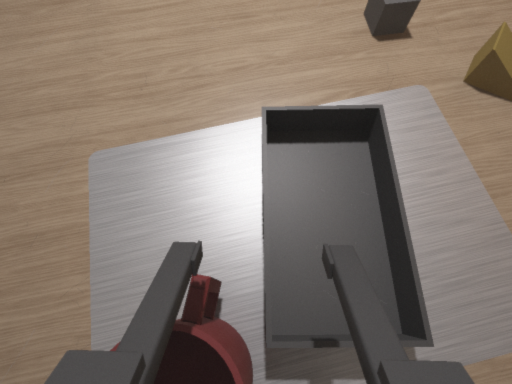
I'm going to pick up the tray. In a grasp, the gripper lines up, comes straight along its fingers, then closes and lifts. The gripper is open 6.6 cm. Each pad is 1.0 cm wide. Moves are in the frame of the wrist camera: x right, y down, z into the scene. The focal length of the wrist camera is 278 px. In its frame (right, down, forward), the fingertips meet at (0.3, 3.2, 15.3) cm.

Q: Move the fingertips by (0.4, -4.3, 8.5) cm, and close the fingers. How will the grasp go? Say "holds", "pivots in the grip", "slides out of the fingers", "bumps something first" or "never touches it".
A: holds

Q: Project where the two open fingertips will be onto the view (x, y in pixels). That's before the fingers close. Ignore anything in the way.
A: (226, 178) and (303, 179)

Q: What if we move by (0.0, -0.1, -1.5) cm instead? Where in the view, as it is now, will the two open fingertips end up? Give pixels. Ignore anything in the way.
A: (196, 252) and (329, 255)

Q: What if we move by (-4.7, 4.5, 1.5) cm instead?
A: (129, 316) and (237, 319)

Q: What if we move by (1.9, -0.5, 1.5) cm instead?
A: (238, 235) and (347, 237)

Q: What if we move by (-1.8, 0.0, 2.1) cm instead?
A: (180, 241) and (285, 243)

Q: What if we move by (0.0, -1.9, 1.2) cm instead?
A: (206, 211) and (317, 213)

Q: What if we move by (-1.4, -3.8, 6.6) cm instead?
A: (200, 183) and (284, 184)

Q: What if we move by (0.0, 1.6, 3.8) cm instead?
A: (213, 259) and (308, 261)

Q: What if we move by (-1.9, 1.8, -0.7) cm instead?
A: (163, 285) and (288, 288)
